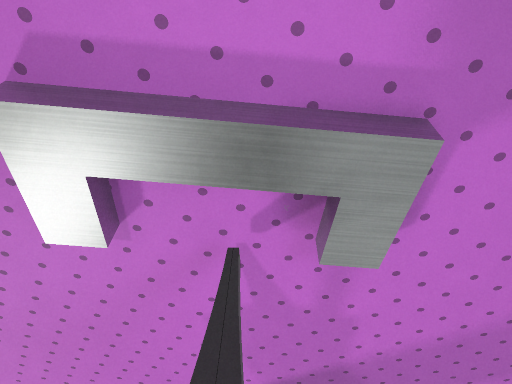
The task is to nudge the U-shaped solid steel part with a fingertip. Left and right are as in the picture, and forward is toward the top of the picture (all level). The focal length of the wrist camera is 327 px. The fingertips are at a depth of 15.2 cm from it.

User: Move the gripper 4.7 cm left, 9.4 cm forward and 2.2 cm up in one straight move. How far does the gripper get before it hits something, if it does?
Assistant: All the way

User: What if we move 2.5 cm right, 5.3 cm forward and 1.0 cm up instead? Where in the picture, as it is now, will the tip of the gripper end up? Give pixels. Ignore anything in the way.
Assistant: (298, 174)
